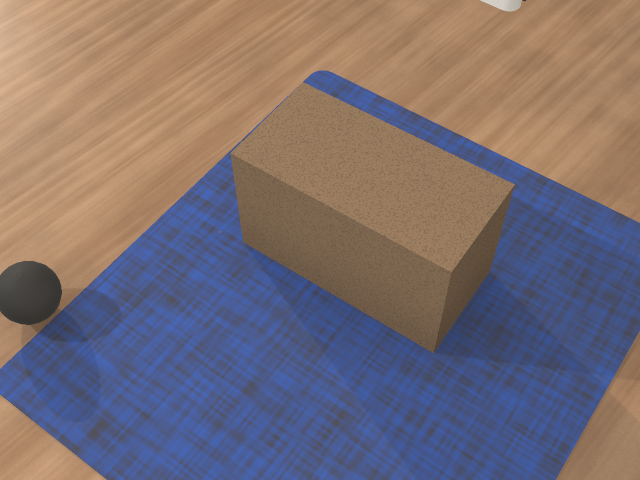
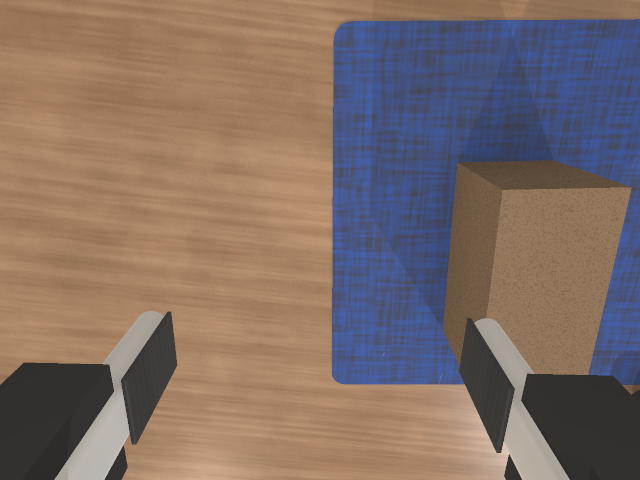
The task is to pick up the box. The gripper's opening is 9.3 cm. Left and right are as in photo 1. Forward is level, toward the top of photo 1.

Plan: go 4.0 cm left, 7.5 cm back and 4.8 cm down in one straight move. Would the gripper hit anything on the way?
No.
